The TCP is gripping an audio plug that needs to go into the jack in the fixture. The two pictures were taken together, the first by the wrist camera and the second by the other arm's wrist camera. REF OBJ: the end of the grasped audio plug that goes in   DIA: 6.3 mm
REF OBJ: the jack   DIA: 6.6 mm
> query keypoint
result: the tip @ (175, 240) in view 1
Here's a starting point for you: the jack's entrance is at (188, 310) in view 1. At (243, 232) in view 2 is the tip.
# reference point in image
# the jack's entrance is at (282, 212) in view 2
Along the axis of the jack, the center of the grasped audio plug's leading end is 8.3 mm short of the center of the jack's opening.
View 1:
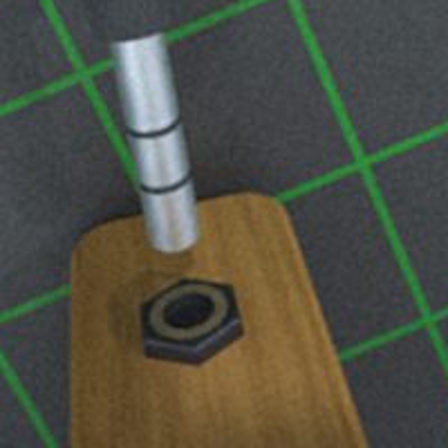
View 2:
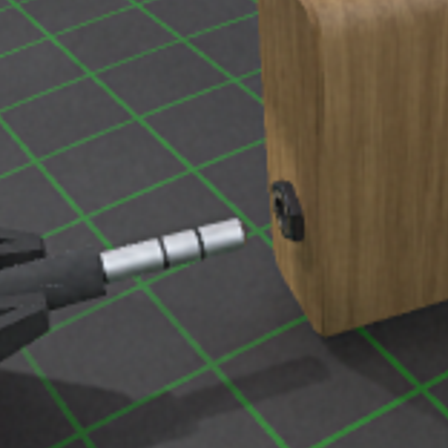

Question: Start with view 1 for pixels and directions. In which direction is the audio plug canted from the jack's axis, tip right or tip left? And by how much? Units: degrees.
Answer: 1° left
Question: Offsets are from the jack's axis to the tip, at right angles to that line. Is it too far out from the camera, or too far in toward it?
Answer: Too far out from the camera, 2.6 mm.
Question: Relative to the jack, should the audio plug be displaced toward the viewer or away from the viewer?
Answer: Toward the viewer
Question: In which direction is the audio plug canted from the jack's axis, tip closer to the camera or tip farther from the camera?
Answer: farther
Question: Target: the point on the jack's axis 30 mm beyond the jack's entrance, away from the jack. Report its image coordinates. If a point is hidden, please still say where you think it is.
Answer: (139, 94)
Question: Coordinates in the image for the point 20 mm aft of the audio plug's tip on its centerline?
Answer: (148, 97)
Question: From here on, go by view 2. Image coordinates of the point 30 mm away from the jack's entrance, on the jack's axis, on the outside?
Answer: (139, 254)
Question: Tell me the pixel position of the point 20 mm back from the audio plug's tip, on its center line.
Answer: (147, 257)
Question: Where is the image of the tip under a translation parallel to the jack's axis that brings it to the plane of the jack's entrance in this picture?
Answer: (282, 221)
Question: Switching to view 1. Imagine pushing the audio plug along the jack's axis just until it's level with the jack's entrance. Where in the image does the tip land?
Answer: (188, 296)
